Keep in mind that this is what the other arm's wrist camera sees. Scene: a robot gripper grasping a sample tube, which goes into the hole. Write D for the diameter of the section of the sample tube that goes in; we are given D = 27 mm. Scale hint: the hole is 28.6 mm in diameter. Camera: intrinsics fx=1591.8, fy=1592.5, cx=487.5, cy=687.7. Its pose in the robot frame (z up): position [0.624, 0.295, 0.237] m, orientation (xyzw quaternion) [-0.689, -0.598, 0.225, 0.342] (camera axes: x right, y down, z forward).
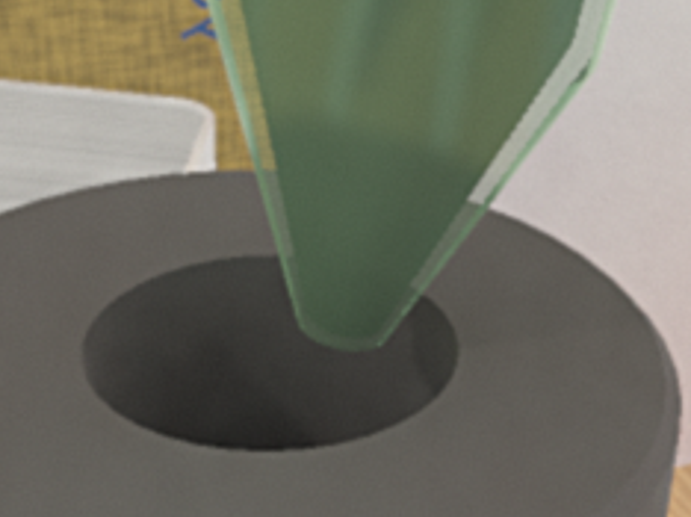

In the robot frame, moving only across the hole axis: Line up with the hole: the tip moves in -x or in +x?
-x

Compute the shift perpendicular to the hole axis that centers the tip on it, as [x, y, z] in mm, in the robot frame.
[-1.0, -5.3, -0.3]

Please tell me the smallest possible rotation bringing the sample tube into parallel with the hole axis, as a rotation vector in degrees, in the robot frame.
[11, 0, 0]

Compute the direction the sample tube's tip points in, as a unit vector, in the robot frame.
[-0.01, -0.13, -0.99]

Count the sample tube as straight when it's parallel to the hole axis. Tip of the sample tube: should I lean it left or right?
Right.

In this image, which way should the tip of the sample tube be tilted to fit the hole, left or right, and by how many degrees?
Right, 10.6 degrees
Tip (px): (342, 327)
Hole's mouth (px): (272, 344)
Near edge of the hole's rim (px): (272, 451)
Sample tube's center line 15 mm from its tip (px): (378, 138)
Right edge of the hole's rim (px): (458, 342)
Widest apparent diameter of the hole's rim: 377 px
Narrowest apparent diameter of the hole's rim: 196 px
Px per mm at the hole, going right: 13.2
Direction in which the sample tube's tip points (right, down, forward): [-0.23, 0.73, 0.64]
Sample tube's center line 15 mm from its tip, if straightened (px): (338, 135)
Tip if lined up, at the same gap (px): (271, 324)
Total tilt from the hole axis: 10.6°
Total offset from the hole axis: 5 mm
